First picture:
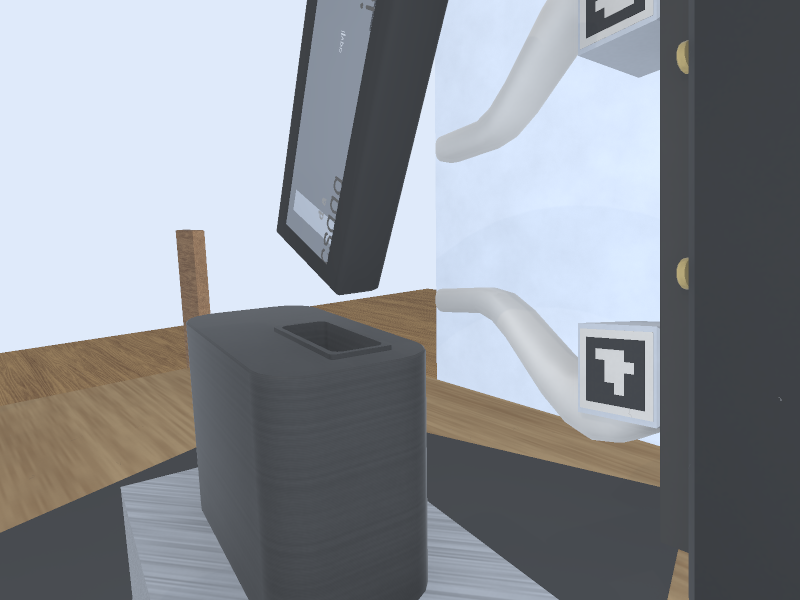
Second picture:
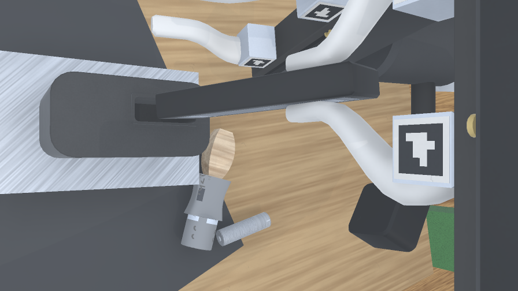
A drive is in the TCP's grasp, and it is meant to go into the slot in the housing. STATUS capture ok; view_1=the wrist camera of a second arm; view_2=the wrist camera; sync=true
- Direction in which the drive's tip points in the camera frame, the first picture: [-0.23, 0.85, 0.48]
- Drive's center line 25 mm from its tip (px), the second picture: [221, 101]
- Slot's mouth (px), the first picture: [328, 334]
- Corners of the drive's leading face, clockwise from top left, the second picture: [155, 96], [198, 98], [200, 116], [157, 116]
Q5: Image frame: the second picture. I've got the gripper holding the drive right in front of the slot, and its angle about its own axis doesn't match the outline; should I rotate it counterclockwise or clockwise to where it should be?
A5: Rotate it 5° clockwise.
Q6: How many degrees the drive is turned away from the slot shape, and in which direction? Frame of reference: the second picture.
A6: 5° counterclockwise
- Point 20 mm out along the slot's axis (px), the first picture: [324, 248]
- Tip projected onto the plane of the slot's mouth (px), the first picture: [327, 334]
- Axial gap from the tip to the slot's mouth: 17.2 mm
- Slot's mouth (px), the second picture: [166, 110]
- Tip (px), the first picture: [324, 261]
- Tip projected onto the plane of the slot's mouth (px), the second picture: [166, 110]
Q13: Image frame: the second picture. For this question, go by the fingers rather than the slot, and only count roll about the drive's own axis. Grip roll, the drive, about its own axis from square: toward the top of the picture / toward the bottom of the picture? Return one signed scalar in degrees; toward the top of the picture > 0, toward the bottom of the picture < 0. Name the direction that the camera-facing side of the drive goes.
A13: -4
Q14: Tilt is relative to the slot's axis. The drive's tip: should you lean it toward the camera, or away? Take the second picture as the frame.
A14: away
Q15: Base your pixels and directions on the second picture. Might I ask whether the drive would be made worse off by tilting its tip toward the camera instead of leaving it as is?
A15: Yes
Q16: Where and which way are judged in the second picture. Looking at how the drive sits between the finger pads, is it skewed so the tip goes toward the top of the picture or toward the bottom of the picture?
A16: Down
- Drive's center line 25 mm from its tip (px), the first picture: [343, 154]
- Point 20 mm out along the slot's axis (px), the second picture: [181, 105]
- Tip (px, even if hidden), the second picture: [179, 106]
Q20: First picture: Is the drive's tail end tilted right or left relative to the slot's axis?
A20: Right
